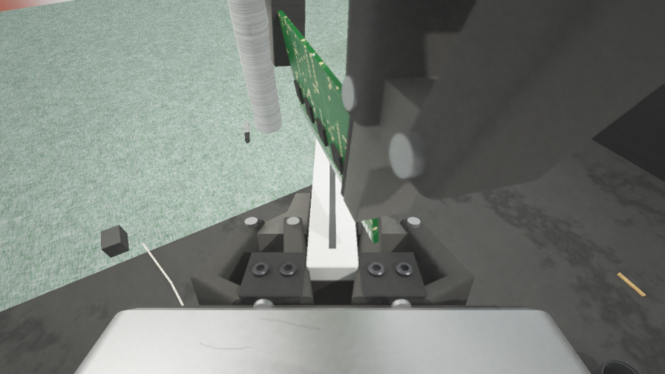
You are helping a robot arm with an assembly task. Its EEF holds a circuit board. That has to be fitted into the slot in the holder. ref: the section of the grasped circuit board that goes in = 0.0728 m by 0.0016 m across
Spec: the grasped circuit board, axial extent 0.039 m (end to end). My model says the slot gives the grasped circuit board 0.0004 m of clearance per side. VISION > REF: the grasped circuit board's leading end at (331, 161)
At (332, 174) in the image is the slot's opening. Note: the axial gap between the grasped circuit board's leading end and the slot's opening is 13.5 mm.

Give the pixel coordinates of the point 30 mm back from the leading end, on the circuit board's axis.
(316, 81)
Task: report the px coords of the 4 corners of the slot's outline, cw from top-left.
(330, 129), (334, 129), (336, 246), (328, 246)
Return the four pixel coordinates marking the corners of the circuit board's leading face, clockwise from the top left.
(302, 112), (305, 110), (376, 237), (371, 240)
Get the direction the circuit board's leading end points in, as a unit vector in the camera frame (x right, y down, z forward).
[0.13, 0.67, 0.73]
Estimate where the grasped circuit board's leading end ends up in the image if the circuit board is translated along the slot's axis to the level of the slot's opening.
(331, 190)
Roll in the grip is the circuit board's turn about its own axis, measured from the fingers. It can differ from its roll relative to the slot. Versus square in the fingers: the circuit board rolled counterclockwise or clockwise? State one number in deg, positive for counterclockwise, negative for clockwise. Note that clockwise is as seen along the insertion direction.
1
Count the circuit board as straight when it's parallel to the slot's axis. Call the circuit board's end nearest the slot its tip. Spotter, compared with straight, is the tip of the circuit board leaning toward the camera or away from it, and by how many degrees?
Away from the camera, 7°
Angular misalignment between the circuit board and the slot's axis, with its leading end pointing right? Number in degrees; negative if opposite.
7
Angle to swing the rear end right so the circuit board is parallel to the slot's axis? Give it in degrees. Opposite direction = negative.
7
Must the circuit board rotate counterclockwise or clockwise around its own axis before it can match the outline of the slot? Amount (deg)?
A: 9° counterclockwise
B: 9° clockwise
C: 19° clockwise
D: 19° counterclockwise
C
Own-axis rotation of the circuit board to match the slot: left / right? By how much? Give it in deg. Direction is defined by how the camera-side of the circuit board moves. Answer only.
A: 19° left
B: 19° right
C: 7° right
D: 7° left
A
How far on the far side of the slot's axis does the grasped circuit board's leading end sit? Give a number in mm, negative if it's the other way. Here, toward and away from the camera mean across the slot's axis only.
-9.4
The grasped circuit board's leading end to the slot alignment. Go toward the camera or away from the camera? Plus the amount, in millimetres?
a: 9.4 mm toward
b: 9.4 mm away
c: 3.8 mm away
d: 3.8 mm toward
b
